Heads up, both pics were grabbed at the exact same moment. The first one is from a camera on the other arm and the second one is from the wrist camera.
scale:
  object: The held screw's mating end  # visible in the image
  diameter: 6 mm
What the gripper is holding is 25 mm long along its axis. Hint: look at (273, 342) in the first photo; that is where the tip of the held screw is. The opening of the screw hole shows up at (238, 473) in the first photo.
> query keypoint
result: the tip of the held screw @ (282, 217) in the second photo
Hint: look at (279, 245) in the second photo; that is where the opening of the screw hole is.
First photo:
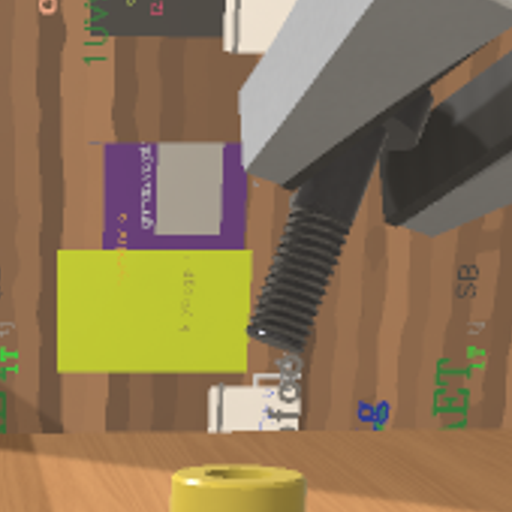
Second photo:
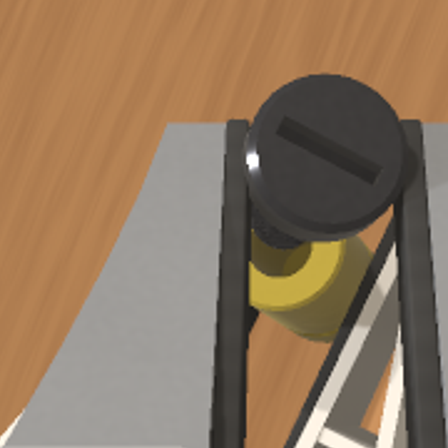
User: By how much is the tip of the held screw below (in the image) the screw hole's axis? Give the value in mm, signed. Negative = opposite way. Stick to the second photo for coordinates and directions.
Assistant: 0
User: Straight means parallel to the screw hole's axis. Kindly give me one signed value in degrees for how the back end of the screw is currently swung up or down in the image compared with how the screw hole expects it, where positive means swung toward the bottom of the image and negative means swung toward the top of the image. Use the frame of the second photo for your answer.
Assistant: +3°
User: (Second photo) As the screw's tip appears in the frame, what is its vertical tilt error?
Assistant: Tip tilted up
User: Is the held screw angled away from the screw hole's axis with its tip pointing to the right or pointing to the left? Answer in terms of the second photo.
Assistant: left
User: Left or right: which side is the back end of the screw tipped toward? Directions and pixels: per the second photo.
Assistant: Right
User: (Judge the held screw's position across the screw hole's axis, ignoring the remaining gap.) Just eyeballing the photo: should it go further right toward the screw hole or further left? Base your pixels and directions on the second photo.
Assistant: It should go further left.
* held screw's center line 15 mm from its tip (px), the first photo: (333, 185)
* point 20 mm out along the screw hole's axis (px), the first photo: (246, 252)
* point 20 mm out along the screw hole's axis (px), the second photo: (221, 193)
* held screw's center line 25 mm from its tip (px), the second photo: (329, 150)
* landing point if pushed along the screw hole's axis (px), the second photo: (312, 246)
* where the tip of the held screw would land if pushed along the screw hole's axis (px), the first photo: (268, 472)
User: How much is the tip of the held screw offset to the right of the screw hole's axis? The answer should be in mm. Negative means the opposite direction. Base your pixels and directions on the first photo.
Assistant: 3
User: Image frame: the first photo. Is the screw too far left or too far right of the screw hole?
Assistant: right
